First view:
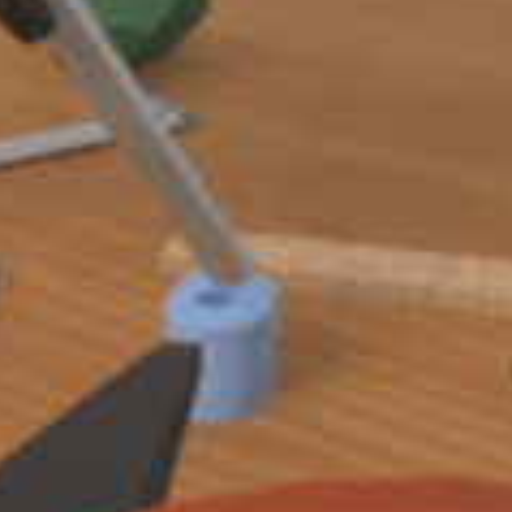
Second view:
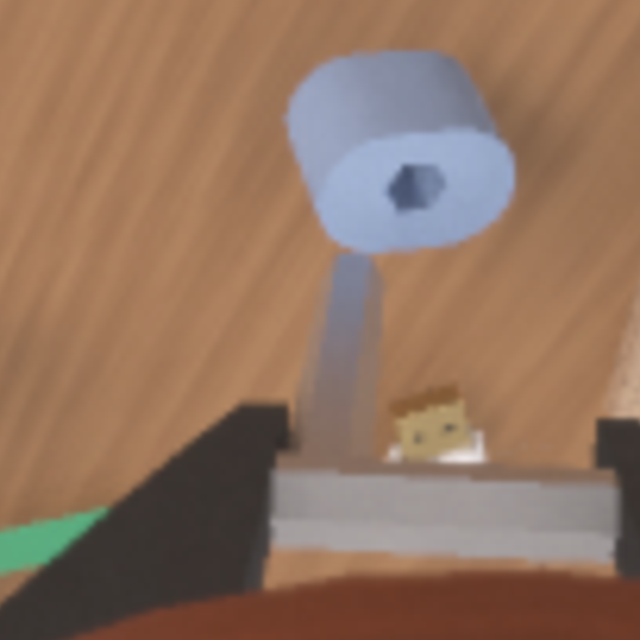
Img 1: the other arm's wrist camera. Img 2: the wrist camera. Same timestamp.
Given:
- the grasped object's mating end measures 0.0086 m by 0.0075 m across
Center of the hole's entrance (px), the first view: (216, 299)
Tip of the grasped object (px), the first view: (235, 276)
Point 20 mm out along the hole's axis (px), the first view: (216, 201)
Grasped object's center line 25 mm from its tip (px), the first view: (165, 172)
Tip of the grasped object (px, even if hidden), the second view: (353, 280)
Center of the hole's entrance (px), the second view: (416, 187)
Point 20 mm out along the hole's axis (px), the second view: (458, 284)
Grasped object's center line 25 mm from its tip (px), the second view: (345, 336)
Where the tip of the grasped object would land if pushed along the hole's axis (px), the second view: (334, 232)
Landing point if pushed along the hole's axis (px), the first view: (235, 326)
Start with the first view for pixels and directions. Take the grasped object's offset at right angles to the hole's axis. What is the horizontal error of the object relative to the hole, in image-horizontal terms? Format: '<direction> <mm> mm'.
right 4 mm
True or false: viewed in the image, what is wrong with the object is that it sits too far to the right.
True
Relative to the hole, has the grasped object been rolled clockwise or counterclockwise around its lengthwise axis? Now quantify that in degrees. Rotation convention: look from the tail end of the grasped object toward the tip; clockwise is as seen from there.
0 degrees
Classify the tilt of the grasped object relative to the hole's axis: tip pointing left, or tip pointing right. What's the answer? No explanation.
Right
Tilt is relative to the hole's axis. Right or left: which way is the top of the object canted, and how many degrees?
Left, 29 degrees
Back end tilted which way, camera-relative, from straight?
Toward the camera.
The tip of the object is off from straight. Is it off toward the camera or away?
away
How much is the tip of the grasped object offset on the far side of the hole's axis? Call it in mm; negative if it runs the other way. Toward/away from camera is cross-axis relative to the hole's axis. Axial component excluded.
-12
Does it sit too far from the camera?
No.
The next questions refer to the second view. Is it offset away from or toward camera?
Away
